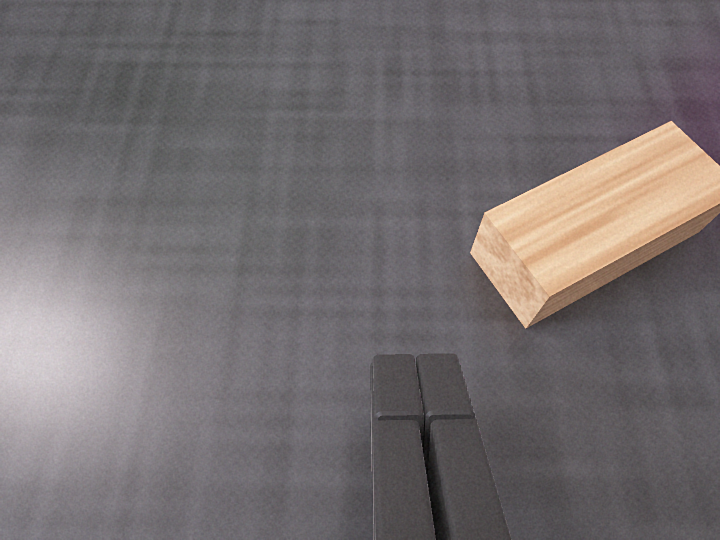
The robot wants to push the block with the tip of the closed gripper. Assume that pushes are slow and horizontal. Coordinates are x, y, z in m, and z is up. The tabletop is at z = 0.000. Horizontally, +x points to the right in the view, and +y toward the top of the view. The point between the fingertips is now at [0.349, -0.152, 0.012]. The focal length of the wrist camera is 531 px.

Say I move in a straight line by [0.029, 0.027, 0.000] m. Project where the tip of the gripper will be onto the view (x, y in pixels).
[537, 281]

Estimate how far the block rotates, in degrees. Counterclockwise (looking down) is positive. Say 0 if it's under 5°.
0

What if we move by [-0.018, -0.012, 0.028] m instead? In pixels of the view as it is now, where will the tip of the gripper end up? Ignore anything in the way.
[311, 438]

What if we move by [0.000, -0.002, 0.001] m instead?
[414, 406]
